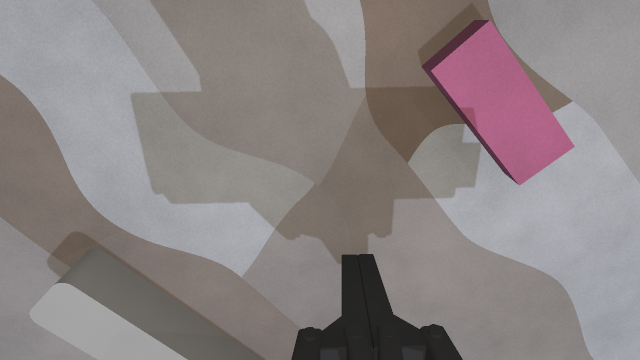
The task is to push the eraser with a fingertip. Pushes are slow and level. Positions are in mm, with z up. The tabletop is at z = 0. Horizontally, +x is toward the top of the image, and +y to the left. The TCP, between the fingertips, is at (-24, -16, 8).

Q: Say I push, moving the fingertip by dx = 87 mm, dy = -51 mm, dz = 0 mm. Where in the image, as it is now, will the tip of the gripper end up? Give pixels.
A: (510, 65)

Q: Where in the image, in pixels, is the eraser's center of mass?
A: (497, 106)

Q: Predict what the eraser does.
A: It slides, and turns clockwise by about 40° (seen from above).
